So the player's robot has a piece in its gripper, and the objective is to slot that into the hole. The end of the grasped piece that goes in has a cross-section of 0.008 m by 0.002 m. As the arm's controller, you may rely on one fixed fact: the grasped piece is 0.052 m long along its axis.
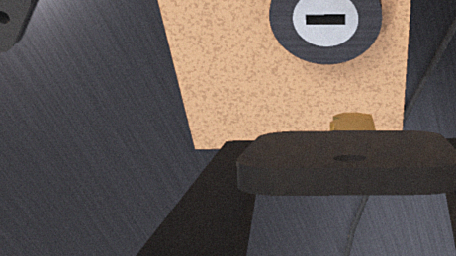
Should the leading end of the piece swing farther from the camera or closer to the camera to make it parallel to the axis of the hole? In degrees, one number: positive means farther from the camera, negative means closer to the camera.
-34
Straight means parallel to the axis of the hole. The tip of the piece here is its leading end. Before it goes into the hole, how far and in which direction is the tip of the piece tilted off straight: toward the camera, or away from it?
34° away from the camera
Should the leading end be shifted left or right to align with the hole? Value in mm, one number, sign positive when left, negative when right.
5.7
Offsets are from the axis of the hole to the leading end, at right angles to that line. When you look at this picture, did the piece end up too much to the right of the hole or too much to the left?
right
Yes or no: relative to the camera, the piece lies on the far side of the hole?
Yes
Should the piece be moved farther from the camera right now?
No
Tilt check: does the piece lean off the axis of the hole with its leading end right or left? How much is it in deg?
1 degree right
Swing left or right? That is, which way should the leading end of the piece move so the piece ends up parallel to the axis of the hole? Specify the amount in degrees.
1 degree left
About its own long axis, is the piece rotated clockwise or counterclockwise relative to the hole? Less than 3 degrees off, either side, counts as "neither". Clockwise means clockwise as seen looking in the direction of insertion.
neither
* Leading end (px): (350, 117)
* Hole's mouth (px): (325, 19)
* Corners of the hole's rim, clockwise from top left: (305, 14), (345, 13), (345, 24), (305, 24)
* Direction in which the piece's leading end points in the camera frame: [0.01, -0.14, 0.99]
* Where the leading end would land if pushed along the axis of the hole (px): (350, 45)
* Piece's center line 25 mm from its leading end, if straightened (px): (349, 219)
